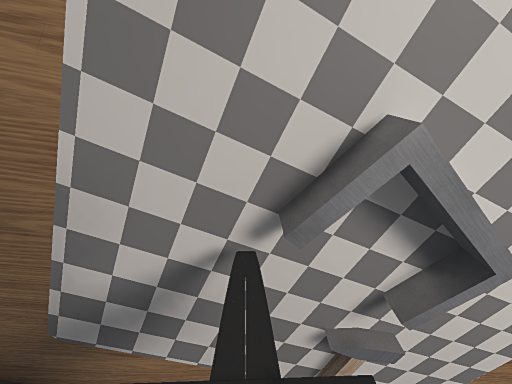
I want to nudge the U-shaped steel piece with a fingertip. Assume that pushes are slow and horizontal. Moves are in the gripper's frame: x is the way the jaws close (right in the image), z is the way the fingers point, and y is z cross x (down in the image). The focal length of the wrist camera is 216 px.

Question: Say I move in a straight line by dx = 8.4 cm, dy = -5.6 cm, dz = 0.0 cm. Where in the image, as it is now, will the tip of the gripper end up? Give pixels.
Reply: (380, 185)

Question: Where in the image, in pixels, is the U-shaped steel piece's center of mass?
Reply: (420, 228)

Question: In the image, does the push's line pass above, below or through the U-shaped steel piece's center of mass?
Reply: Above it

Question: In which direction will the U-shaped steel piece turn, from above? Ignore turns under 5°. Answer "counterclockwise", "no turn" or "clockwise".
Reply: clockwise
